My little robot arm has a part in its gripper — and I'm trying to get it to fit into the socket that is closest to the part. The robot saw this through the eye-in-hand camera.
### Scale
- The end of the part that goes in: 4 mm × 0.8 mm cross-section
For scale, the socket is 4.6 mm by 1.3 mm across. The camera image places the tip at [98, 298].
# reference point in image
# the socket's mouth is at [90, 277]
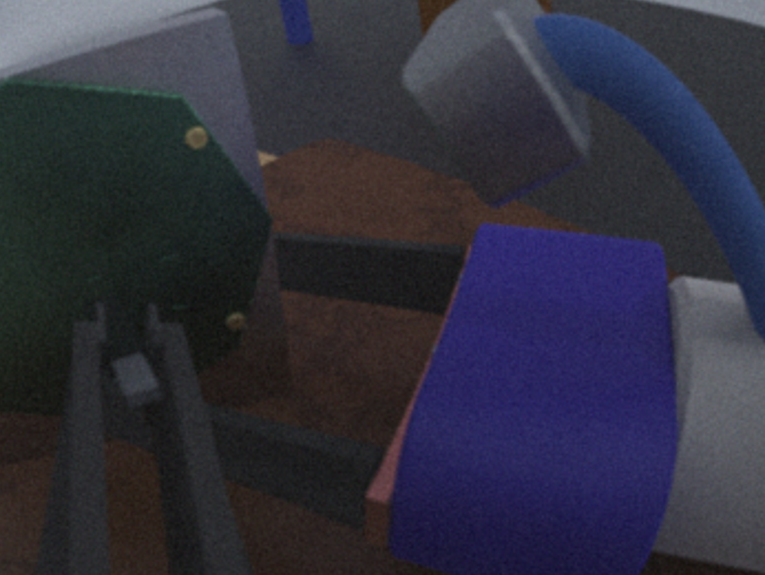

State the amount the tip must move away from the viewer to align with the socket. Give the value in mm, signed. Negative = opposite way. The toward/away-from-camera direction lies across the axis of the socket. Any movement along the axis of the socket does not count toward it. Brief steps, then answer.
Tip at [98, 298], socket at [90, 277]
Gap along the axis ≈ 20.5 mm
Pushed straight in, it lands at [93, 263]
Its miss has a component of 13.4 px toward the viewer
Scale that way ≈ 2.82 px/mm
Offset = 13.4 / 2.82 = 4.8 mm
Final answer: 4.8
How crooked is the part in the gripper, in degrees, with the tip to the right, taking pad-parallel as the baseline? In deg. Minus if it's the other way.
-7
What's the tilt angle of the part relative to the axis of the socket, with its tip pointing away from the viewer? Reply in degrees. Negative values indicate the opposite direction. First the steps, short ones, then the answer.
Tip at [98, 298]
50 mm back along its center line: [136, 381]
If it were straight, that would be at [111, 423]
The difference has a component of 34.3 px toward the viewer
At about 3.55 px/mm, that's 34.3 / 3.55 = 9.7 mm
Its tail end leans asin(9.7 / 50) = 11° that way, so its tip points away from the viewer
Final answer: 11
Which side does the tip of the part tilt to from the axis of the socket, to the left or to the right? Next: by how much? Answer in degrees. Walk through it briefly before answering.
Tip at [98, 298]
50 mm back along its center line: [136, 381]
If it were straight, that would be at [111, 423]
The difference has a component of 28.2 px to the right
At about 4.79 px/mm, that's 28.2 / 4.79 = 5.9 mm
Its tail end leans asin(5.9 / 50) = 7° that way, so its tip points to the left
Final answer: Left, 7°
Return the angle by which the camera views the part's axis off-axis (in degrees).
22°
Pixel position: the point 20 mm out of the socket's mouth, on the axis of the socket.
[94, 312]
